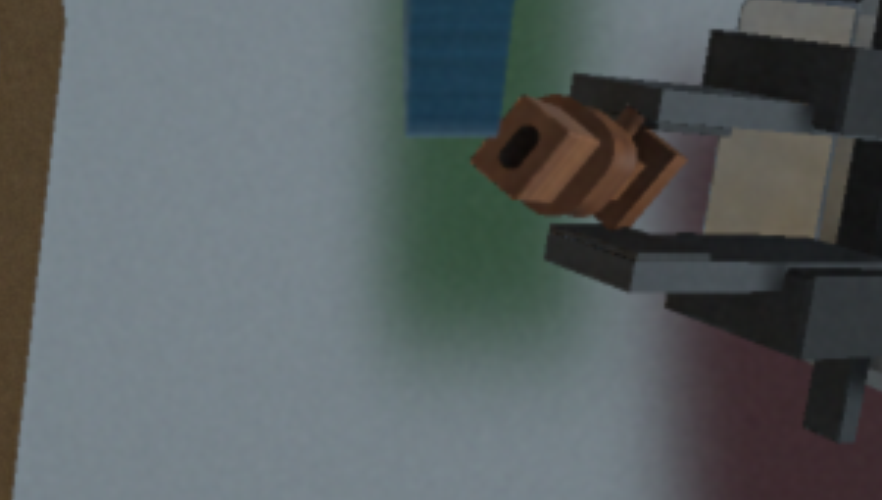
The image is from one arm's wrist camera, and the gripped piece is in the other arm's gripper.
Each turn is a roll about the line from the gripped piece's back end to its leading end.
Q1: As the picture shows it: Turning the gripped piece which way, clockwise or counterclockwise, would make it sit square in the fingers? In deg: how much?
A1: 29.3° counterclockwise
